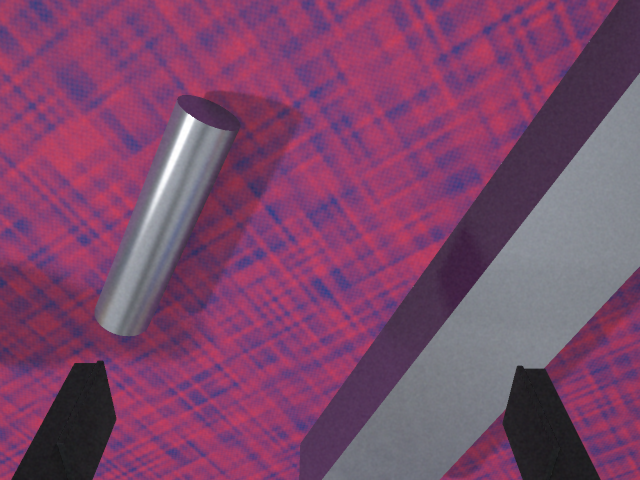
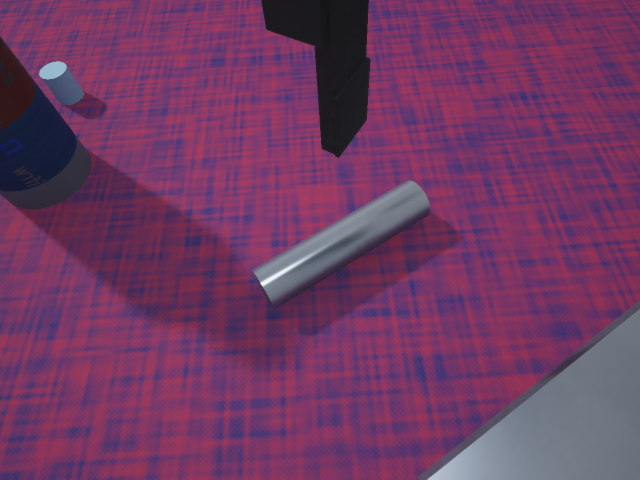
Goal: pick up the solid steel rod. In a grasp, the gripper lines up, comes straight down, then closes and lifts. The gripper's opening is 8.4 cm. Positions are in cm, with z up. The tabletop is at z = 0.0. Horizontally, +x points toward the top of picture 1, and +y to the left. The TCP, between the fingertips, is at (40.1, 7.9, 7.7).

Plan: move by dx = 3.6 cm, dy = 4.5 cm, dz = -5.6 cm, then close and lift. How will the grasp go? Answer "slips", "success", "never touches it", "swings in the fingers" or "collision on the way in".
never touches it
